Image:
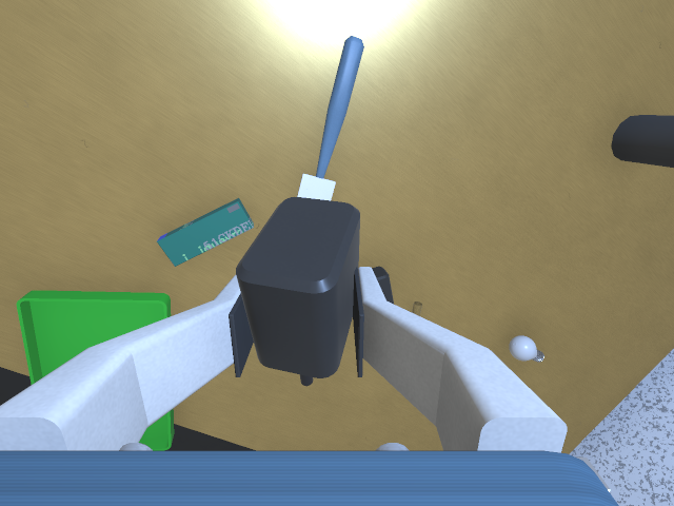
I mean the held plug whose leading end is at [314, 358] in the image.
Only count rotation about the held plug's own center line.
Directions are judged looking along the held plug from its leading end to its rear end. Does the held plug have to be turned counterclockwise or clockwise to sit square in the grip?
Clockwise

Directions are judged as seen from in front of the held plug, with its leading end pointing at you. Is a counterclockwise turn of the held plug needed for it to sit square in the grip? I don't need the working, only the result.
No
